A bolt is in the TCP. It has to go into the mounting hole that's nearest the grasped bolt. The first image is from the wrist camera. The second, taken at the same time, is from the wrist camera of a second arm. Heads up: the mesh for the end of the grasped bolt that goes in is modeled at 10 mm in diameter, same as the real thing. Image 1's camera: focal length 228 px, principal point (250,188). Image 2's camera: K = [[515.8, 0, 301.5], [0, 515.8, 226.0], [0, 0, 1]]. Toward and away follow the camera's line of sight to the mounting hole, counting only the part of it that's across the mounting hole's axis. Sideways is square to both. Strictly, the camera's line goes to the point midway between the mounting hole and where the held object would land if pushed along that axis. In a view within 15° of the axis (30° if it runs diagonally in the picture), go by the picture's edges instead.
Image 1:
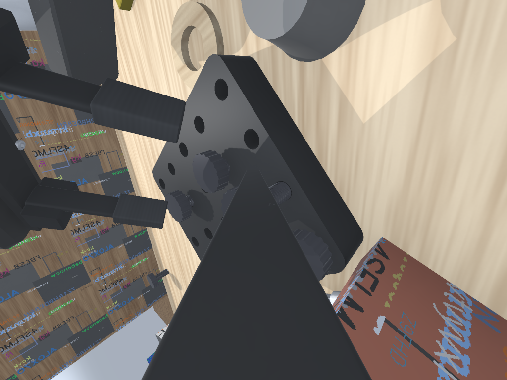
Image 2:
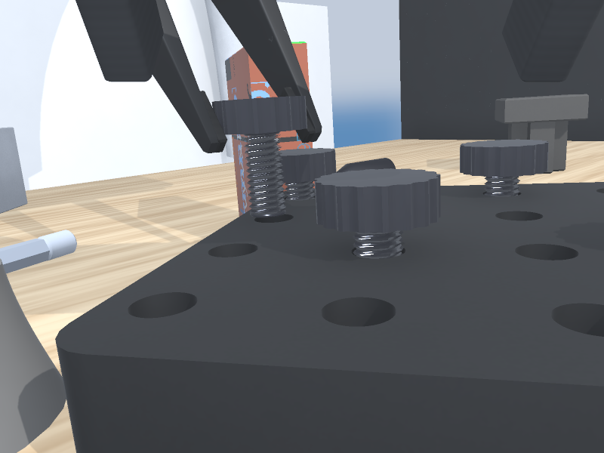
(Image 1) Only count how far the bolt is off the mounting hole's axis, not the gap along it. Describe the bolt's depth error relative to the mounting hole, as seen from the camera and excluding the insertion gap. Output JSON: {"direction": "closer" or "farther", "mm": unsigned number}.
{"direction": "closer", "mm": 2}
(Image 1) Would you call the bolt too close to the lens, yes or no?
Yes
